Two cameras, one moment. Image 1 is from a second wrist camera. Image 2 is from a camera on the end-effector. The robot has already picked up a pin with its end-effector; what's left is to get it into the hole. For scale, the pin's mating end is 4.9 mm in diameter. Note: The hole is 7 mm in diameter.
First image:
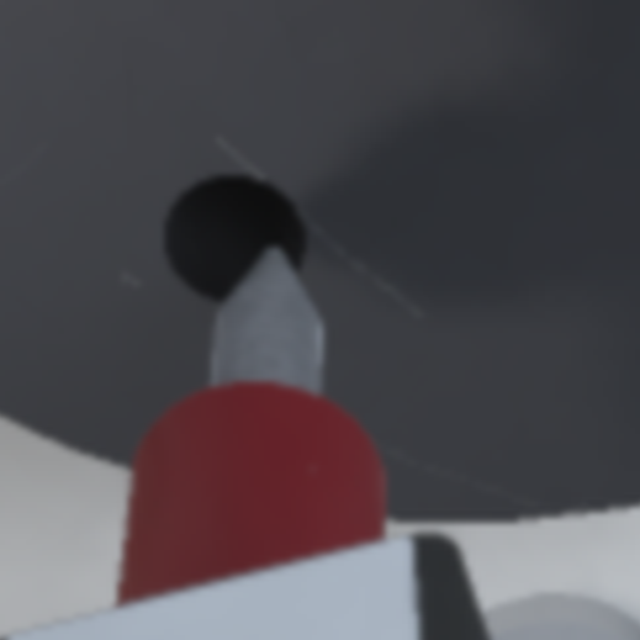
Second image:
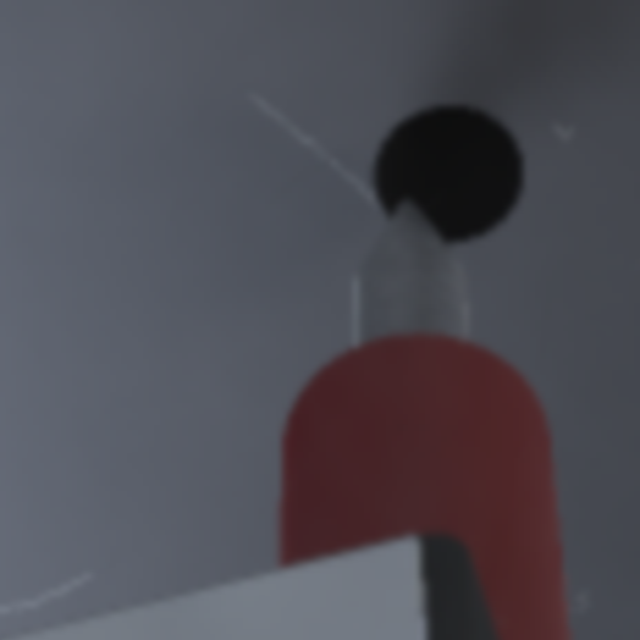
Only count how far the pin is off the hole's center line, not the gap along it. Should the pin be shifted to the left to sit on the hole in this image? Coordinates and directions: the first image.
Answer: Yes
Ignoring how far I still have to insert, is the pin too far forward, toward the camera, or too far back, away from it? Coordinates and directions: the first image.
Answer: It's too far forward.
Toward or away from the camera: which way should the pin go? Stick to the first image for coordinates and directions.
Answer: Away from the camera
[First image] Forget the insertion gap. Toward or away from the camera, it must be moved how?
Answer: Away from the camera
